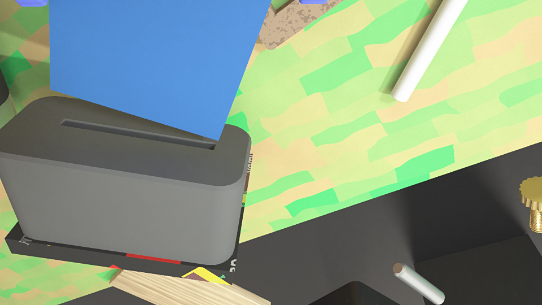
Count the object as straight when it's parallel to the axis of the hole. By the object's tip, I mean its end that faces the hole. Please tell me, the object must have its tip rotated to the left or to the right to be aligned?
To the right.
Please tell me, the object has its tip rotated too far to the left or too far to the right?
Too far to the left.
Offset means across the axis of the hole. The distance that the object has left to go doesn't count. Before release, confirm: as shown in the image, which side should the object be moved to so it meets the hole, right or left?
Left
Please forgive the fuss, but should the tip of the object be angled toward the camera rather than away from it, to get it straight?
Yes
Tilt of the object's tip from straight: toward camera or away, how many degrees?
Away, 6.0°
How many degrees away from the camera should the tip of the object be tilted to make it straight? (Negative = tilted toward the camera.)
-6.0°
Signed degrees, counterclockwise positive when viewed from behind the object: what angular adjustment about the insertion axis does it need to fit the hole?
-2.7
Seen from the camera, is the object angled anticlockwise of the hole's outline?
Yes
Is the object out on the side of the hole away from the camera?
No
